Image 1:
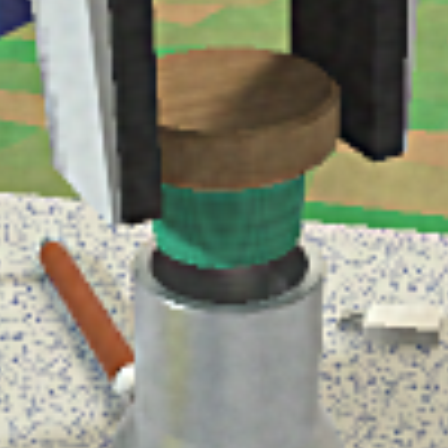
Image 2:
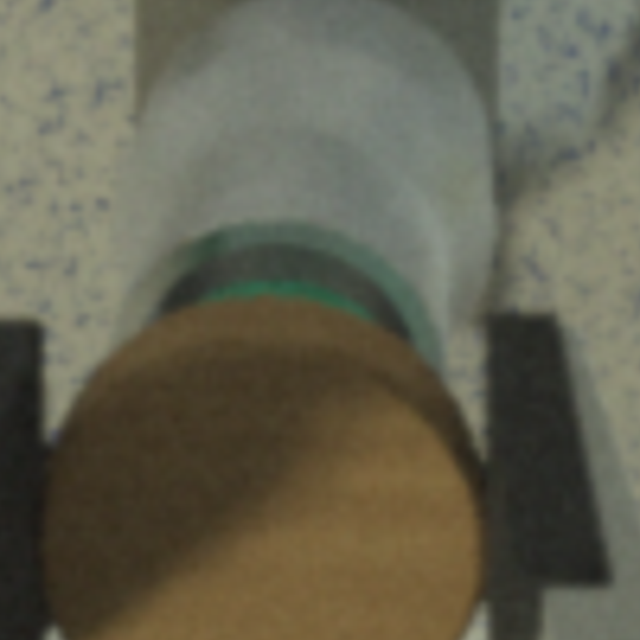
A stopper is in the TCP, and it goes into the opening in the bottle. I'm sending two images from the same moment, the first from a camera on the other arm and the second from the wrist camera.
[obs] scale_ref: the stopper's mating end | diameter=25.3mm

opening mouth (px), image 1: [229, 261]
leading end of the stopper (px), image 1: [227, 230]
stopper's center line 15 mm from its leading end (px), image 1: [225, 146]
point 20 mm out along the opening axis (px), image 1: [230, 151]
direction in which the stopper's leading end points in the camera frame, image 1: [0.01, 0.91, 0.42]
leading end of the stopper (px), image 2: [275, 406]
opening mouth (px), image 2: [276, 379]
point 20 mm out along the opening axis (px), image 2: [259, 481]
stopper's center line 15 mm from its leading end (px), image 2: [267, 489]
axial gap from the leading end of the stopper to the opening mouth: 5.9 mm
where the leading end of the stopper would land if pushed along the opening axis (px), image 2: [280, 378]
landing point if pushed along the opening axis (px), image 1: [227, 262]
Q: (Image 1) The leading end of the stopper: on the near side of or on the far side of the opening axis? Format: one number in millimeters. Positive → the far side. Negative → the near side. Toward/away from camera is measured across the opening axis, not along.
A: -0.2
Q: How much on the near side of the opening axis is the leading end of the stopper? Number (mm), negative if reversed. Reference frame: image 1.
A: 0.2
